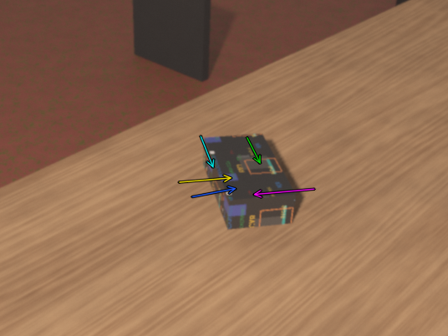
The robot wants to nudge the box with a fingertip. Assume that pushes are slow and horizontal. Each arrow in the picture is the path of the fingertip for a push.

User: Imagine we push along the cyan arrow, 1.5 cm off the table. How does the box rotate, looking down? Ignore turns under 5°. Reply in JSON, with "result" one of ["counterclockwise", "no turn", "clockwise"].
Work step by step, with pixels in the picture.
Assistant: The push goes from (200, 136) to (212, 166).
In the picture, it goes mostly down.
The center of mass is at (246, 178).
The push's line passes left of the center of mass.
Pushing down, left of the center of mass, turns it counterclockwise.
Answer: {"result": "counterclockwise"}
